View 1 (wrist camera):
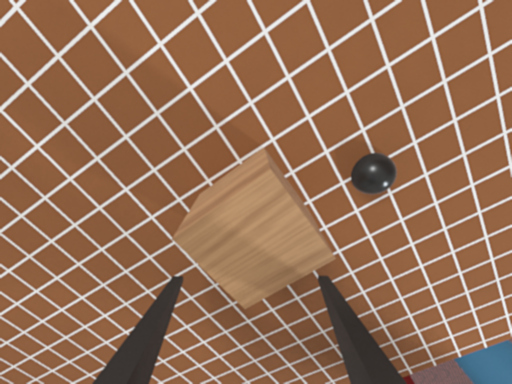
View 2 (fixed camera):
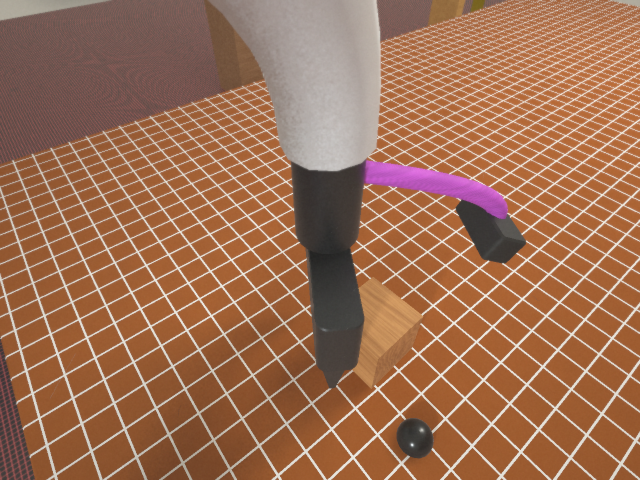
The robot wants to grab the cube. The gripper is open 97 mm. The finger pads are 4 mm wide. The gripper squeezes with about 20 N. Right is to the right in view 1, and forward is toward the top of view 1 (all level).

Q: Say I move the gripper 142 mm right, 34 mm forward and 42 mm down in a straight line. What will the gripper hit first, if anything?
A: The cube
